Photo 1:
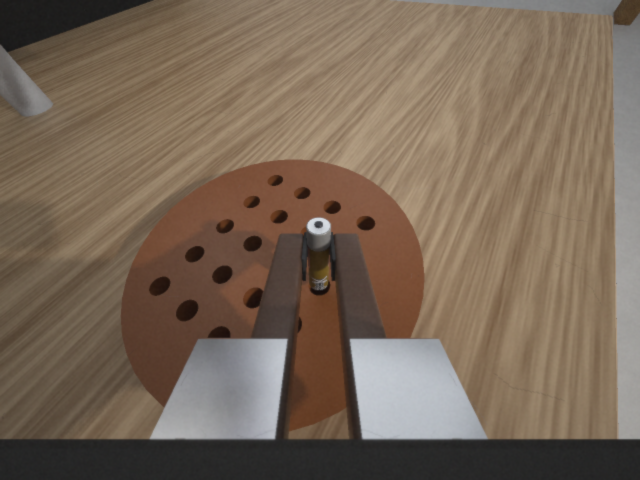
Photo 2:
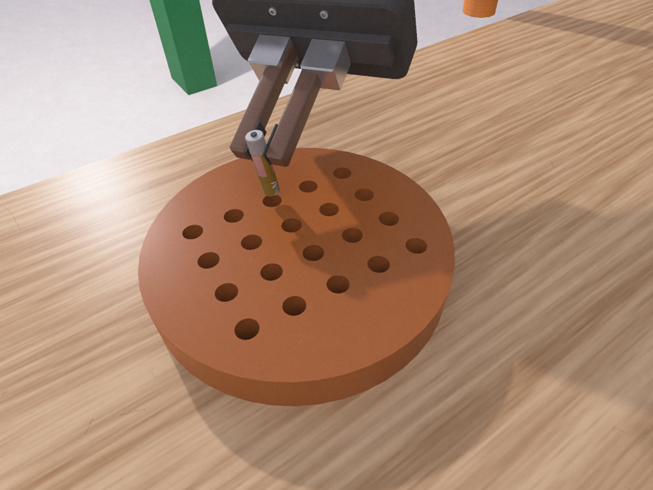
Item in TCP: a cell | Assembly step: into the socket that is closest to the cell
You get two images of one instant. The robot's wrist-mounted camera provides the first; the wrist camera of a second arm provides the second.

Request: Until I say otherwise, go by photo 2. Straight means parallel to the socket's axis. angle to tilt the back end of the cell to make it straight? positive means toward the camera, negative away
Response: -3.5°
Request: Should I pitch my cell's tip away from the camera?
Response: No.
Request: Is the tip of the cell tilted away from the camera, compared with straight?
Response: Yes
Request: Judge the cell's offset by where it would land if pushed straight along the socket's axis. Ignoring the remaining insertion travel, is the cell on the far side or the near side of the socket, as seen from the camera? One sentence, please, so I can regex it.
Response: It is on the far side.
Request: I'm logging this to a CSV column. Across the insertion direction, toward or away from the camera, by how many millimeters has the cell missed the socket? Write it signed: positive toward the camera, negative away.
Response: -1
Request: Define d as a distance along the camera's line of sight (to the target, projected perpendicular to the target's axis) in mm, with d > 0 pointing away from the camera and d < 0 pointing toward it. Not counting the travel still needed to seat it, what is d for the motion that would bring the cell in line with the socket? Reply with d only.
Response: -1
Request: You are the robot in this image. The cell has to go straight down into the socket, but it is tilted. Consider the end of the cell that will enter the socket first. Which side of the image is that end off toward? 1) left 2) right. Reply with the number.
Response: 2
